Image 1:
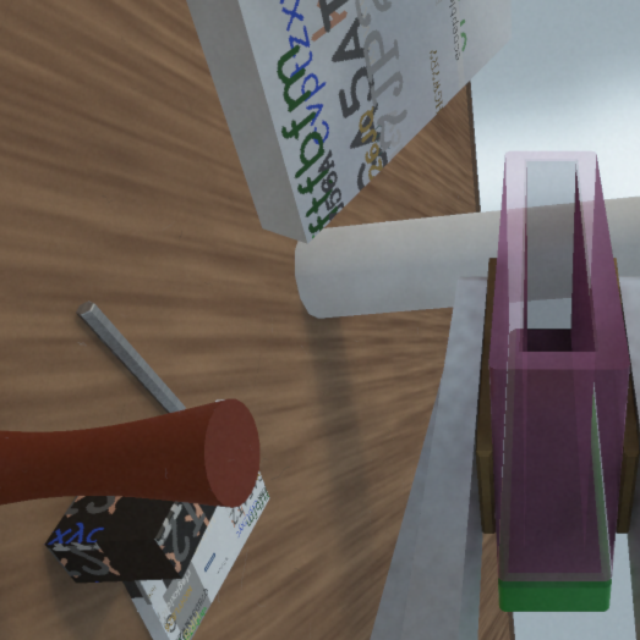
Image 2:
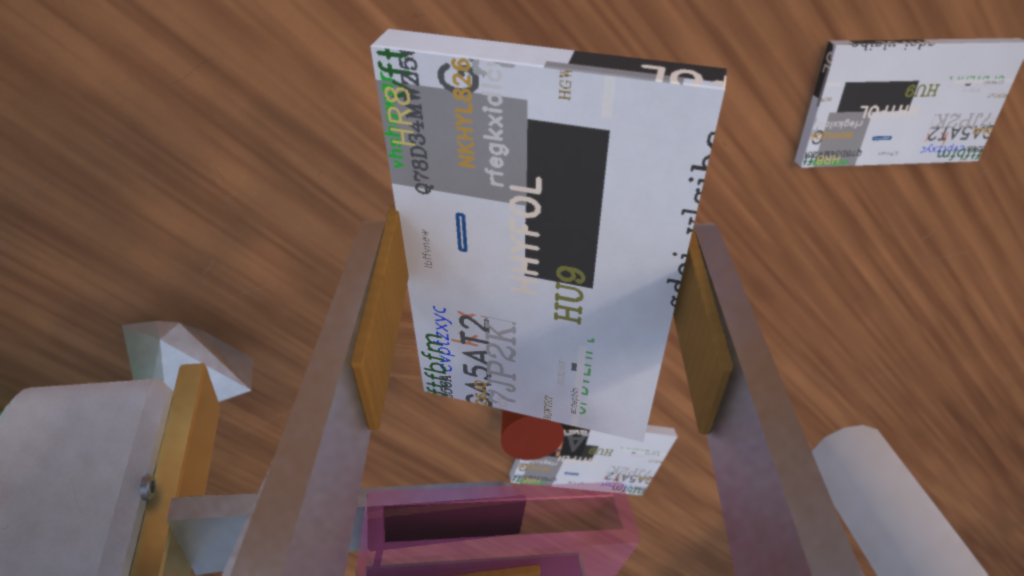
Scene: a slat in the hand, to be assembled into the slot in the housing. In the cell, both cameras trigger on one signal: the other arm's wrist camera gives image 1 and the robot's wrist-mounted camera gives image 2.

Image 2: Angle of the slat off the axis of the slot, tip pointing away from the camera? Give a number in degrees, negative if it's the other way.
6
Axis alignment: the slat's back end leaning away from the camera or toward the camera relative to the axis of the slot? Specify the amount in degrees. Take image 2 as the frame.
Toward, 6°
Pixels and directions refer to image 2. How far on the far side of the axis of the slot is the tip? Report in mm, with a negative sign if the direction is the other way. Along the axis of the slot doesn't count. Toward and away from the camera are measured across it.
18.7
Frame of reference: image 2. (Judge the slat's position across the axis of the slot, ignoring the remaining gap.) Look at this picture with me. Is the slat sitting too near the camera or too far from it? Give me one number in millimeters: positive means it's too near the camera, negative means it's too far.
-18.7 mm
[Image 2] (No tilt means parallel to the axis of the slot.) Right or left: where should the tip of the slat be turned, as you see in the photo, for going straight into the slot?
left
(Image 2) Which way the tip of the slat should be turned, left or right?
It should be turned to the left.
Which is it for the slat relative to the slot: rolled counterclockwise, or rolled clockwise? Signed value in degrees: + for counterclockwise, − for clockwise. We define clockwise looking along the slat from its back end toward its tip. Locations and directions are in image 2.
-26
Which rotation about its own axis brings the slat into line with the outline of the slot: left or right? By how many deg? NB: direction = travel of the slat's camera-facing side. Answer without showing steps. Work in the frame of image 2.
Right, 26°
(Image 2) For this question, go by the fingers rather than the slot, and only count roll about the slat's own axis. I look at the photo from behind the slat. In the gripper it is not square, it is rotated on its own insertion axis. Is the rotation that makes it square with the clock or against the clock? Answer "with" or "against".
against
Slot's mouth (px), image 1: x=554, y=236
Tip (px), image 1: x=403, y=122
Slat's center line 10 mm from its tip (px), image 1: x=392, y=43
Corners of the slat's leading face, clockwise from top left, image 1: x=263, y=230, x=474, y=30, x=511, y=39, x=308, y=245
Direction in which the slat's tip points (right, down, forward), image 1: [0.01, 0.66, 0.75]
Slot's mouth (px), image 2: x=507, y=516
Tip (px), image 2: x=533, y=405
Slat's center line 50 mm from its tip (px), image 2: x=538, y=213
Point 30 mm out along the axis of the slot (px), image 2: x=544, y=427
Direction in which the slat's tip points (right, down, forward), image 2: [0.00, 0.73, 0.69]
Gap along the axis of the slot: 12.1 mm
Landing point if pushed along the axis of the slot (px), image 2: x=520, y=439
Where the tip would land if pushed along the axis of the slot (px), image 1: x=412, y=214
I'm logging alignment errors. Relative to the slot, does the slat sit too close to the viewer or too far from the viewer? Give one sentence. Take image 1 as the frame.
It sits too far from the viewer.
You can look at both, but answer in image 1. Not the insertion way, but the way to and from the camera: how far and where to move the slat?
7.3 mm closer to the camera
